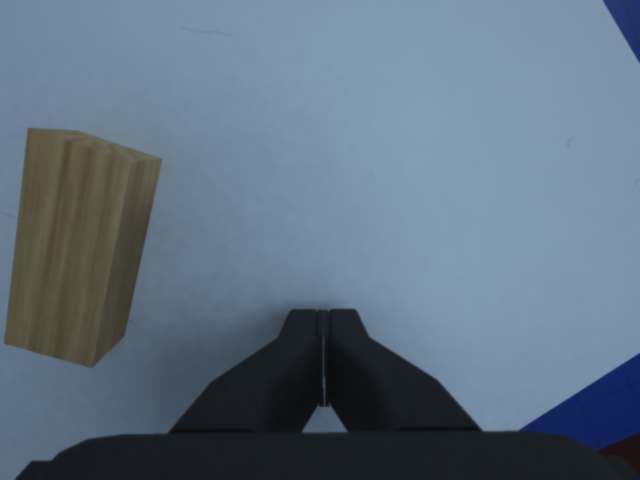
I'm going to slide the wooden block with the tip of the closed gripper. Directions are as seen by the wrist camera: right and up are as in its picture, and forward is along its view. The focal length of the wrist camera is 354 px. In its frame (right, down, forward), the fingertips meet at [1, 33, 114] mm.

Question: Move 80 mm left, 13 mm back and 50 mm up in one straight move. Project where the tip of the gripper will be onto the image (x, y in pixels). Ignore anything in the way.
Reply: [41, 181]

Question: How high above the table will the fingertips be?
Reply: 12 mm

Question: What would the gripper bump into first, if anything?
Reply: The wooden block

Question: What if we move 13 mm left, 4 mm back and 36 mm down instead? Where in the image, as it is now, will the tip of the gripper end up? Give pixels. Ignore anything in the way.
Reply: [282, 463]

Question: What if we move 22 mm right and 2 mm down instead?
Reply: [392, 348]

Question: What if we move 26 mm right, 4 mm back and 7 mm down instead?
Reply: [407, 369]

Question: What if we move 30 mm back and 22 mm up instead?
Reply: [324, 288]
